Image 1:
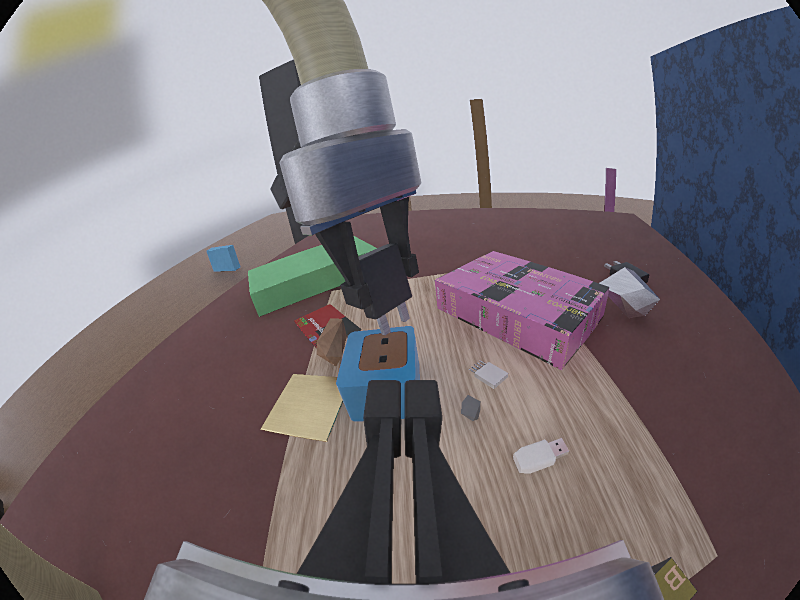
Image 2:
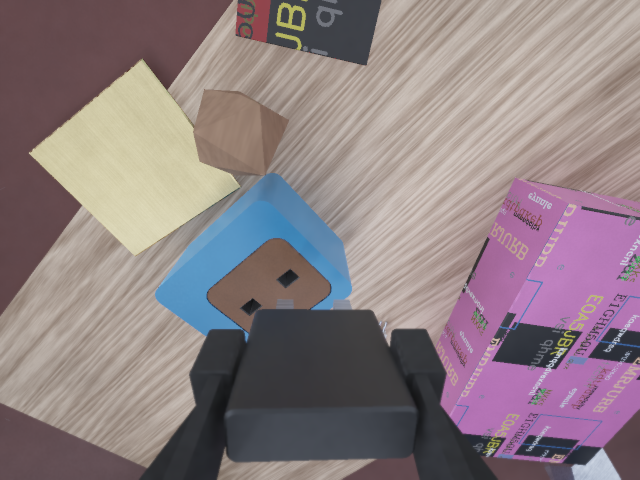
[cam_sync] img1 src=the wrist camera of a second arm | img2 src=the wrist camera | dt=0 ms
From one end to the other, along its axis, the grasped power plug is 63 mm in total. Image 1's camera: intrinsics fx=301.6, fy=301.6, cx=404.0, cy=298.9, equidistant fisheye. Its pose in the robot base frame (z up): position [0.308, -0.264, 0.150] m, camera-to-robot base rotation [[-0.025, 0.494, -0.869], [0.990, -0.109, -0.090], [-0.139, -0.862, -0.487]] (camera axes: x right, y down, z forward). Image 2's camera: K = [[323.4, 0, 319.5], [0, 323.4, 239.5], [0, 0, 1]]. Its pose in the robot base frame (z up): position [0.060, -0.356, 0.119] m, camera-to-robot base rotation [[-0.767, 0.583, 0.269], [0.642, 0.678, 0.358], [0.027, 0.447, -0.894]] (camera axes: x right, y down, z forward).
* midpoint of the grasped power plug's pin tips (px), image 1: [396, 326]
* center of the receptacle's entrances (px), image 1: [383, 349]
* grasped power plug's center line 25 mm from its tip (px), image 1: [387, 298]
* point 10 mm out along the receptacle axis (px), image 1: [381, 339]
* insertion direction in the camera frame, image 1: [0.14, 0.86, 0.49]
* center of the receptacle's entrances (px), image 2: [269, 293]
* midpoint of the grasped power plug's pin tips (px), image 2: [313, 303]
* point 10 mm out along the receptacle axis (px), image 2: [266, 308]
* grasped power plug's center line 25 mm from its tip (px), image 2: [315, 338]
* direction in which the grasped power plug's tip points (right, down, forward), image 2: [-0.05, -0.26, 0.96]
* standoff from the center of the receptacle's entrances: 9.7 mm
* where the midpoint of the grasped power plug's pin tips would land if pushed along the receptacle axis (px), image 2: [313, 289]
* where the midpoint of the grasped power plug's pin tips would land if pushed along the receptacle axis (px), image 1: [398, 336]
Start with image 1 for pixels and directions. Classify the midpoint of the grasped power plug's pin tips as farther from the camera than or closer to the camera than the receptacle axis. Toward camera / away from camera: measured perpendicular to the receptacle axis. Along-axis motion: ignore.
farther
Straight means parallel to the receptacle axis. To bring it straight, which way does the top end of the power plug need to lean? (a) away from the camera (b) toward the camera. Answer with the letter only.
b
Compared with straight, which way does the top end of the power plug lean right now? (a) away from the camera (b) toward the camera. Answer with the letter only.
a
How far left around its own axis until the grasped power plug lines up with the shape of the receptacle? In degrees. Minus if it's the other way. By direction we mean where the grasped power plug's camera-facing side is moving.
-43
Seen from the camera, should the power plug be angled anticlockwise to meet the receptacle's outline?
Yes
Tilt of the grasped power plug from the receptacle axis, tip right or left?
right
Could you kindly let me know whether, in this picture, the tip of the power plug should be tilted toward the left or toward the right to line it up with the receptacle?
The tip should be tilted toward the left.
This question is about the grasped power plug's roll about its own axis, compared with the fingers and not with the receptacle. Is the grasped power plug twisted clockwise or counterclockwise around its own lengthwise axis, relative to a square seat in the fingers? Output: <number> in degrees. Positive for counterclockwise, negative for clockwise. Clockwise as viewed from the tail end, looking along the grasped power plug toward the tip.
-2
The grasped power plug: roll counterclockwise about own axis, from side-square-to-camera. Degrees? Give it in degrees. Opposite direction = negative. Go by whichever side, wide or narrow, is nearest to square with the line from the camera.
36
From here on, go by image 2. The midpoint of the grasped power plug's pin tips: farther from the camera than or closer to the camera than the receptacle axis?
closer
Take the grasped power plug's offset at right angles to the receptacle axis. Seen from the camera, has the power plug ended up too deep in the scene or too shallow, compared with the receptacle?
Too shallow
